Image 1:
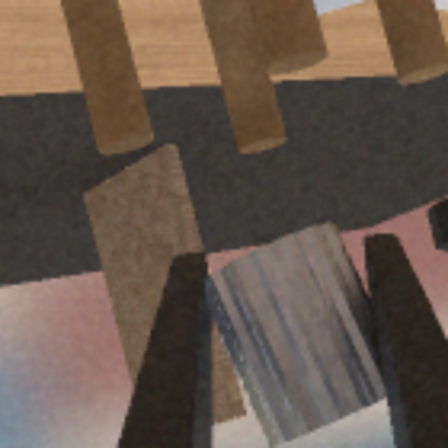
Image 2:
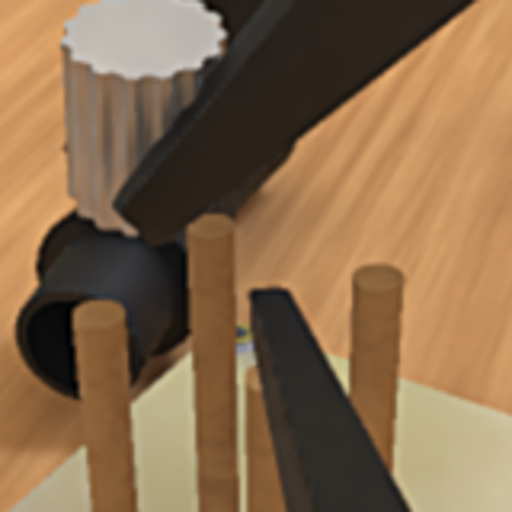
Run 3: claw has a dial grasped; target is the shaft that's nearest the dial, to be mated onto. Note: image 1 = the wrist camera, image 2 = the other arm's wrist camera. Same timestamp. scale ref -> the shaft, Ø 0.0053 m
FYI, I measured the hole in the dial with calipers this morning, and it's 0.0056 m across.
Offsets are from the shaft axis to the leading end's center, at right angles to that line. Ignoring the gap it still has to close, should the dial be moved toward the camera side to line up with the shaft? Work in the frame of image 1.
No
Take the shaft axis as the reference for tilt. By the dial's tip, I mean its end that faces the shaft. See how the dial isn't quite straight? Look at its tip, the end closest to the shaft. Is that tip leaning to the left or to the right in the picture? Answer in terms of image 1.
Left
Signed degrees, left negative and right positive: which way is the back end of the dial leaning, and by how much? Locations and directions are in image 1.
+9°
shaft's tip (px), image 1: (263, 145)
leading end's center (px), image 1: (266, 254)
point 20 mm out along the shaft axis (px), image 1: (311, 325)
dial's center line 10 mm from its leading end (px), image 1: (307, 344)
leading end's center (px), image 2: (143, 187)
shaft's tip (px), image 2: (98, 314)
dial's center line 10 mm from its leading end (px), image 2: (143, 104)
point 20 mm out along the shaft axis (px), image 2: (84, 140)
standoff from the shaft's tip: 12.2 mm
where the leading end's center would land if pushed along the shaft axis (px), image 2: (148, 289)
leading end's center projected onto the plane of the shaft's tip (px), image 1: (235, 140)
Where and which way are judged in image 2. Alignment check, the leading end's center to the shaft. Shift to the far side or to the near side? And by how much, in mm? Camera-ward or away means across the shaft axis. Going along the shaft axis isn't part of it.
4.1 mm to the near side
